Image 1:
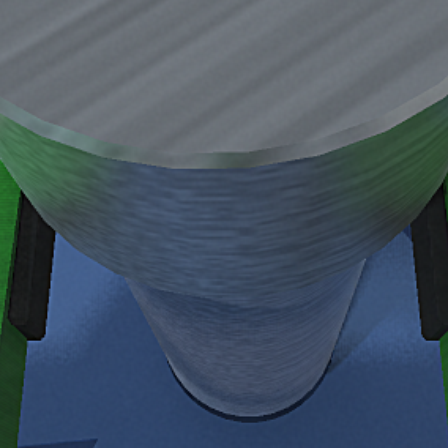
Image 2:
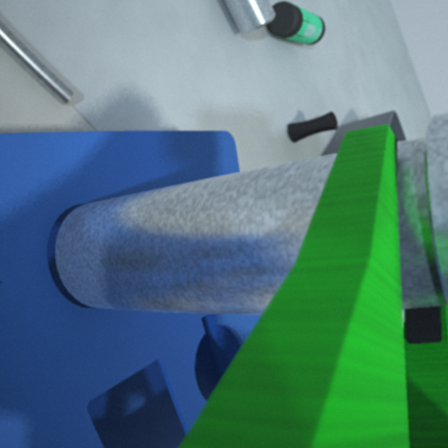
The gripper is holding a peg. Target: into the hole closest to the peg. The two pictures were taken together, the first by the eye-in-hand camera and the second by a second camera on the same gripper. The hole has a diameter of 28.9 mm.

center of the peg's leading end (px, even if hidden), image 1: (248, 324)
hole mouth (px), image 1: (248, 327)
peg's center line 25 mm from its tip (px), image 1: (246, 287)
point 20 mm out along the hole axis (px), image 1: (250, 299)
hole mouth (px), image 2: (89, 255)
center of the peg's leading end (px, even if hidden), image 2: (94, 255)
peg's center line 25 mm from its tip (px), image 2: (149, 251)
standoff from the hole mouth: 2.6 mm
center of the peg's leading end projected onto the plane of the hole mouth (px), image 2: (89, 255)
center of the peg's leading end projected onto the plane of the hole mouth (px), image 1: (248, 327)
